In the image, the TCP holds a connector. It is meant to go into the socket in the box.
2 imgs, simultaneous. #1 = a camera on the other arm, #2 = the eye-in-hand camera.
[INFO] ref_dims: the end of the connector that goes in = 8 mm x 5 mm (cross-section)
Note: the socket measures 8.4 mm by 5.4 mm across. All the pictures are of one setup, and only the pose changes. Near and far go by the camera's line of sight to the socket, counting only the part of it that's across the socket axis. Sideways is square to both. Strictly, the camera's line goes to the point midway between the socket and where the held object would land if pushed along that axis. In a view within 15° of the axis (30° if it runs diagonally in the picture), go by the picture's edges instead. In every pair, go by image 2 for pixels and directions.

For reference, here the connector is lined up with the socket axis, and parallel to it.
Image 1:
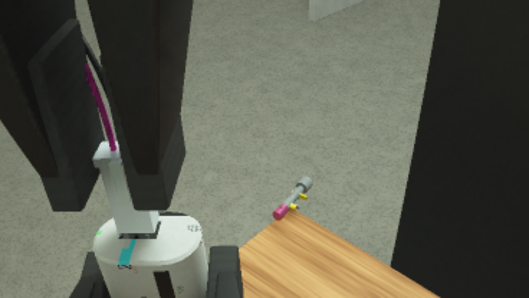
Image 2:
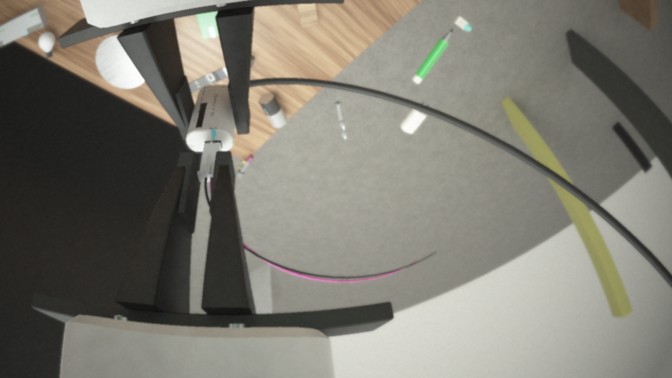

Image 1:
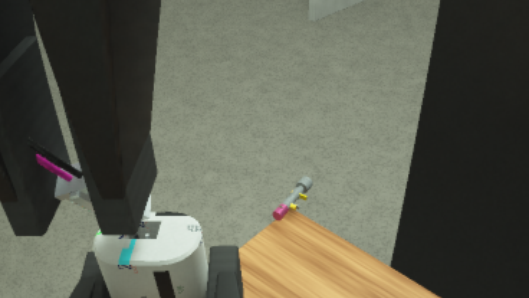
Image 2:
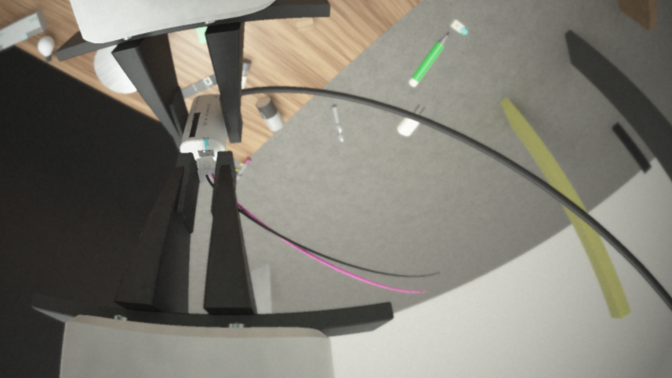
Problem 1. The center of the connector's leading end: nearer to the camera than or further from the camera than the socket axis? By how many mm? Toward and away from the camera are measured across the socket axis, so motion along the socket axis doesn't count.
0.0 mm

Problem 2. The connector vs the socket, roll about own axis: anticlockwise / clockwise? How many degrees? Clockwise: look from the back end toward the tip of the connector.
0°

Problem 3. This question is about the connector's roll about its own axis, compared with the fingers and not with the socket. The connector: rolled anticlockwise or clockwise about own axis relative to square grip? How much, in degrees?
5° anticlockwise

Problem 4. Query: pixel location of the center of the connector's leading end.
(204, 161)

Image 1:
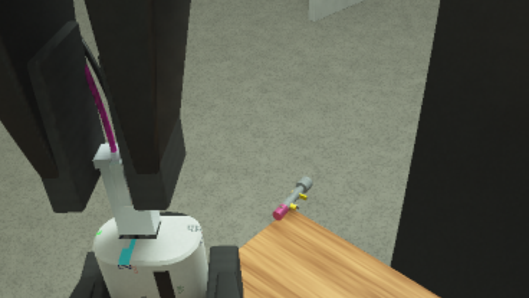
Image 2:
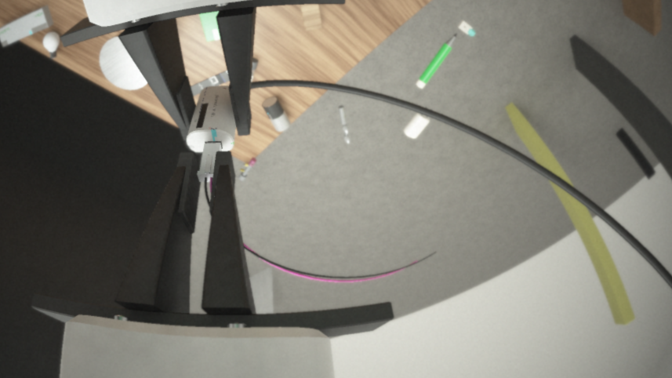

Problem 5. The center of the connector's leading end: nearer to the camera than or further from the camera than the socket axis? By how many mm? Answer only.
0.1 mm further

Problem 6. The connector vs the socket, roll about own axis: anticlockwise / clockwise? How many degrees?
0°

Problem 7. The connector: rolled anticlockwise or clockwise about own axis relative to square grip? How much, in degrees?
0°

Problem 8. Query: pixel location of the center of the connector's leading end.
(213, 146)

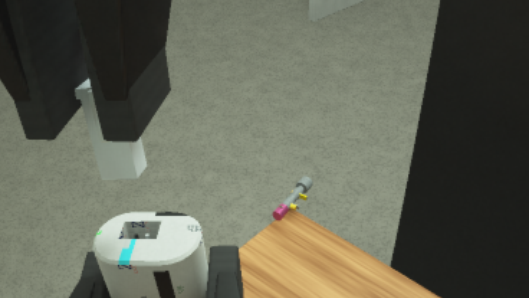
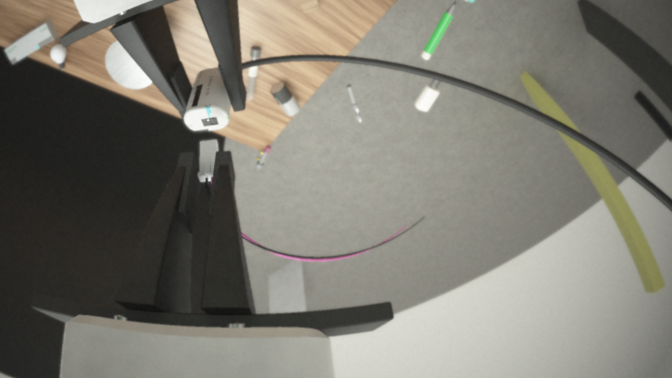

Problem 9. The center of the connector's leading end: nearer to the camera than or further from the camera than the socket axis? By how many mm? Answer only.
1.1 mm further

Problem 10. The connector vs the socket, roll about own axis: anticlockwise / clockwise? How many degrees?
7° clockwise

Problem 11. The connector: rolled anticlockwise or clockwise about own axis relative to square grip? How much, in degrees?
0°

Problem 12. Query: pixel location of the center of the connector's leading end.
(209, 143)

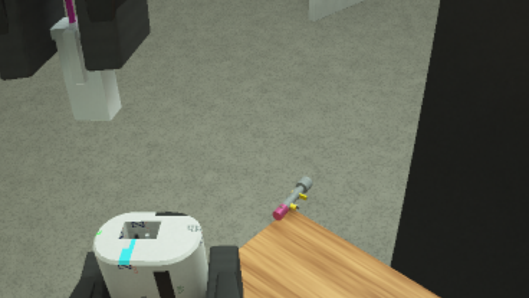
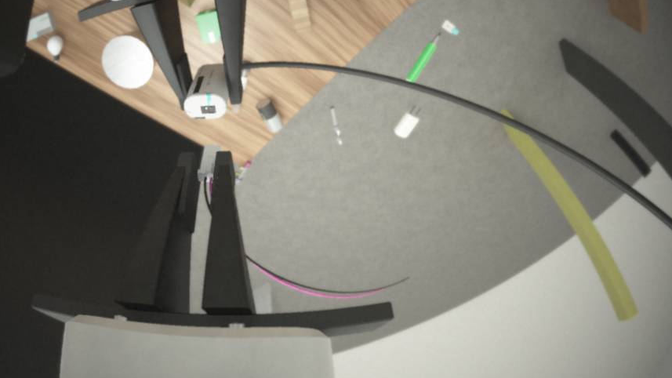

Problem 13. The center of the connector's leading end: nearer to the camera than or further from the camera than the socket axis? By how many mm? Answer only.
3.8 mm further

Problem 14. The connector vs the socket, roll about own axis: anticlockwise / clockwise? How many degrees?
8° clockwise

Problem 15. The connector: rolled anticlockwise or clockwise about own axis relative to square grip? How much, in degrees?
8° clockwise

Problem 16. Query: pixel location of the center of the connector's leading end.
(213, 148)

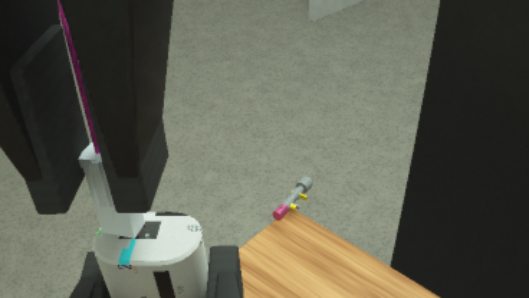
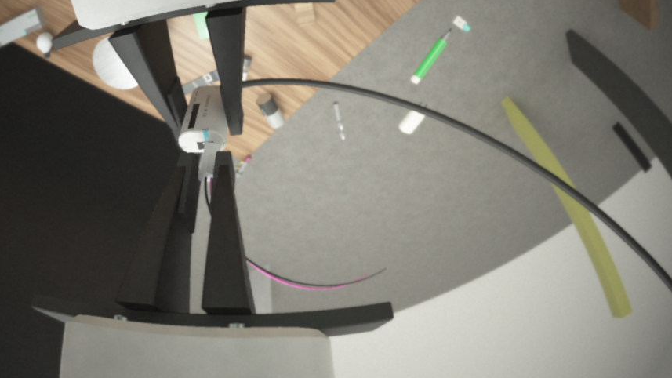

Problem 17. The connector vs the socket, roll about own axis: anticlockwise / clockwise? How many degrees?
14° clockwise

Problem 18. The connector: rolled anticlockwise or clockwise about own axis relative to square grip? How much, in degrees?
14° clockwise

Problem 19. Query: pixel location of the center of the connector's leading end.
(212, 145)
